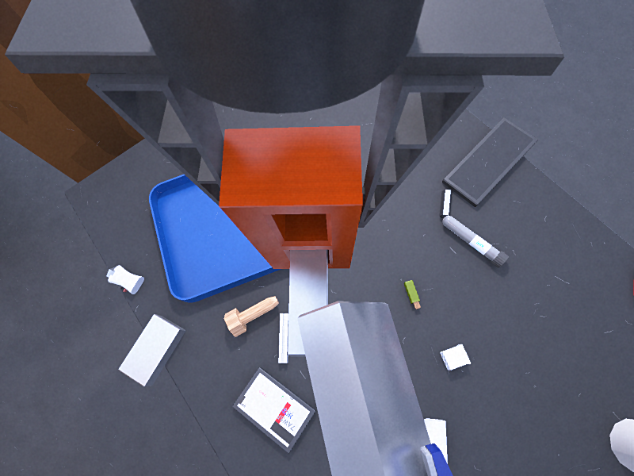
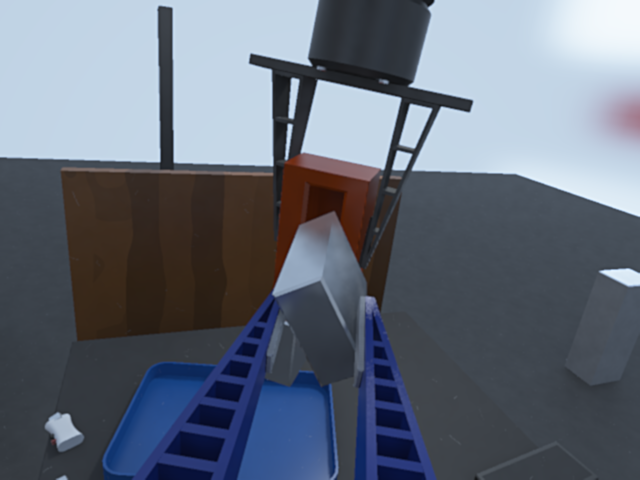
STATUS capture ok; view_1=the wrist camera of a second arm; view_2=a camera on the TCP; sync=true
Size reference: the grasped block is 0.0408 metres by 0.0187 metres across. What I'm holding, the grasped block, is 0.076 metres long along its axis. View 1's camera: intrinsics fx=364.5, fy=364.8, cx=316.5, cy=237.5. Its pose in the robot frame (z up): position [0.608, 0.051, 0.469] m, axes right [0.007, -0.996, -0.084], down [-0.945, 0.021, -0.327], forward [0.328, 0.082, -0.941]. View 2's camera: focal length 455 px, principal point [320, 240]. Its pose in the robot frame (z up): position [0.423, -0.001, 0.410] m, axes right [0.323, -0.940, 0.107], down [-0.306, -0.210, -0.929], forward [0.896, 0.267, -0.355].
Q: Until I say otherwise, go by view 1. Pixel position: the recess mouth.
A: [302, 232]
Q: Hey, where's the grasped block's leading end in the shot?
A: [345, 308]
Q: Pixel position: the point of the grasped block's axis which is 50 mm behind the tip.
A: [383, 446]
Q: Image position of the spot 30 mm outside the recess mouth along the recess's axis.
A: [301, 303]
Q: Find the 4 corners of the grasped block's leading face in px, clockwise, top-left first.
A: [300, 314], [337, 301], [384, 302], [351, 313]
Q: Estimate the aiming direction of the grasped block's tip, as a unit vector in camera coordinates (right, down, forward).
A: [-0.24, -0.91, 0.34]
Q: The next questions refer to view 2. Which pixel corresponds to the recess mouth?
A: [321, 225]
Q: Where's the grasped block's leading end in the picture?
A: [333, 253]
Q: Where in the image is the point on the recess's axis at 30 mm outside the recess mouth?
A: [302, 244]
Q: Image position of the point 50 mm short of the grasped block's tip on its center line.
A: [326, 300]
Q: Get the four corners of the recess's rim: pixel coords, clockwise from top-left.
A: [308, 185], [343, 193], [333, 262], [300, 253]
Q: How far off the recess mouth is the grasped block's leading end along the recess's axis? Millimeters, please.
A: 31.9 mm
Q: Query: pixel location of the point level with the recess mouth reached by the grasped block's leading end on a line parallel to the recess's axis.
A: [350, 231]
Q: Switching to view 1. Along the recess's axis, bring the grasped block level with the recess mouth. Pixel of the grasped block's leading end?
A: [344, 231]
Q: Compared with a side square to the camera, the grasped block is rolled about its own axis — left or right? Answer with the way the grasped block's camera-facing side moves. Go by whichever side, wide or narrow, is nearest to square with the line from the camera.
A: Left
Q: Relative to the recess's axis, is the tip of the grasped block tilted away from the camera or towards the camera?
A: Away
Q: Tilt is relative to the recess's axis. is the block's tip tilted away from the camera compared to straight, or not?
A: yes
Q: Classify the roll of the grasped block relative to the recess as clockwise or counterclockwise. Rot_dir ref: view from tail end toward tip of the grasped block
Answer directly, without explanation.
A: Counterclockwise
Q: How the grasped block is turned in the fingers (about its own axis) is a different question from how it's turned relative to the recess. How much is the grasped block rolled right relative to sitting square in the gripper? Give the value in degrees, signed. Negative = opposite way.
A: -32
